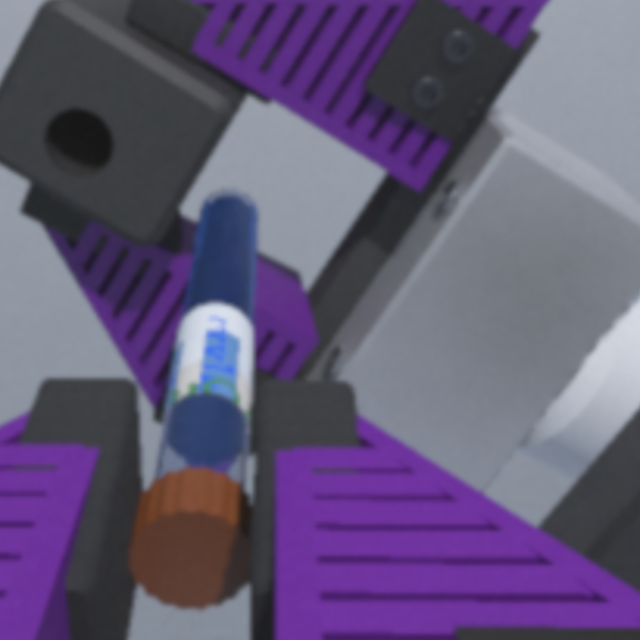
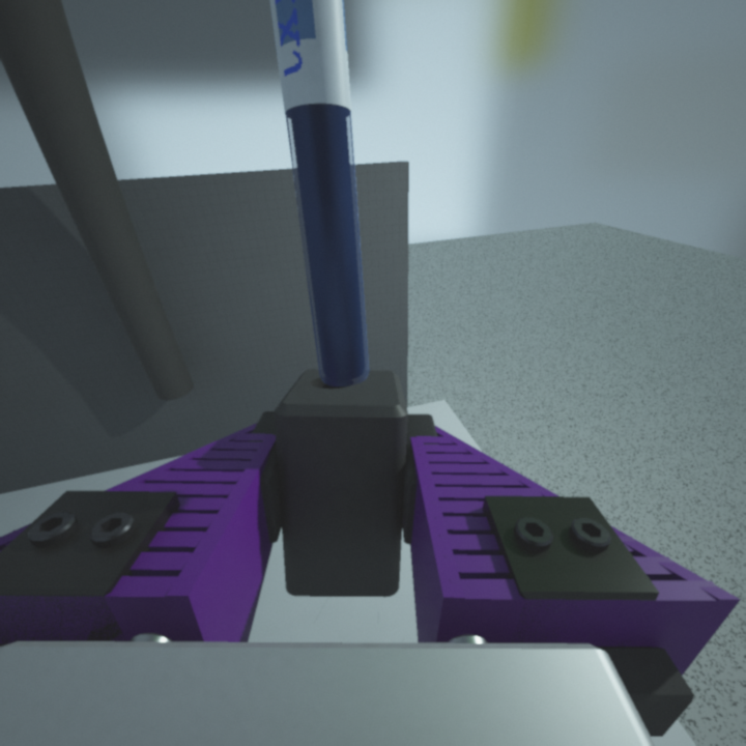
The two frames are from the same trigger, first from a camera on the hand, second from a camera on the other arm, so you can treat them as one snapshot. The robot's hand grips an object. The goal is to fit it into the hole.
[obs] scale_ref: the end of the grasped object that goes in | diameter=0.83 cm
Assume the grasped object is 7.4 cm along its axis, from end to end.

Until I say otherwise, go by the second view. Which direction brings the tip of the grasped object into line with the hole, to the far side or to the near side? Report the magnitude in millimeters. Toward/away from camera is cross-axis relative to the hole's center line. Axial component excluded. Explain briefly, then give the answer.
The second view: tip at [345, 377], hole at [331, 382]
The first view: tip at [229, 213], hole at [78, 143]
Let g be the gap along the axis, d the offset away from the second view's camera, and s the offset to the right in the second view
s ≈ 2.6 mm
In the second view it looks 0.8 mm out along the axis: 0.96 g + 0.28 d = 0.8
In the first view it looks 20.6 mm across the axis (down is positive): -0.9 d - 0.44 s = 20.6
Solving: g = 7.9 mm, d = -24.2 mm
Final answer: 24.2 mm to the far side
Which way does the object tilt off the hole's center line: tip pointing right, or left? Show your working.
Tip at [345, 377]
30 mm back along its center line: [324, 171]
If it were straight, that would be at [344, 176]
The difference has a component of 19.7 px left
At about 7.25 px/mm, that's 19.7 / 7.25 = 2.7 mm
Its back end leans asin(2.7 / 30) = 5° that way, so its tip points right
Final answer: right
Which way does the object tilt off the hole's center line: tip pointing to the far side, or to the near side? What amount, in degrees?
7° to the far side
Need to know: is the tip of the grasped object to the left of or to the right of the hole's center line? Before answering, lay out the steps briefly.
Tip at [345, 377], hole at [331, 382]
Gap along the axis ≈ 7.8 mm
Pushed straight in, it lands at [345, 420]
Its miss has a component of 12.6 px right
Scale that way ≈ 4.89 px/mm
Offset = 12.6 / 4.89 = 2.6 mm
Final answer: right
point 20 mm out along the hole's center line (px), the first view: [41, 173]
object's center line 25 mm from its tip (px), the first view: [220, 292]
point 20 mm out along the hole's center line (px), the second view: [330, 295]
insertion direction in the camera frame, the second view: [-0.02, 0.96, 0.29]
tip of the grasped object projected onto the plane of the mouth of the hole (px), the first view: [235, 200]
